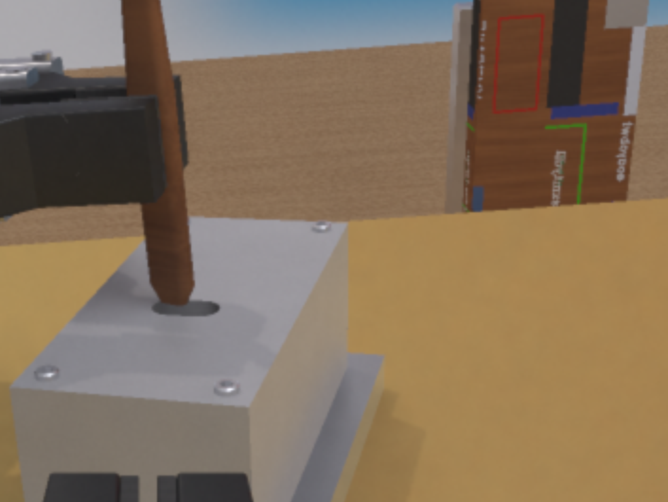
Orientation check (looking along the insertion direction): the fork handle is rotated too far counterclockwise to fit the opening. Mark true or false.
False

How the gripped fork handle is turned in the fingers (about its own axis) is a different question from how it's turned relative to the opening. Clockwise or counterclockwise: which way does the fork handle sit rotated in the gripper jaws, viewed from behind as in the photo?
Clockwise

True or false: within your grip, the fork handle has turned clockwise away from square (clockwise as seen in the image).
True

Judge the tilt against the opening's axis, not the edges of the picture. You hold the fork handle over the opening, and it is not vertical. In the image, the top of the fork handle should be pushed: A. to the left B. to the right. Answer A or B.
B

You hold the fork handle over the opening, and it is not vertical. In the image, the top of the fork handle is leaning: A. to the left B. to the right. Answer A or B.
A

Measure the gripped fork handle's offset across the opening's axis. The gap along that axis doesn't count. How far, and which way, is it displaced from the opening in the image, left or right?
2.3 mm left
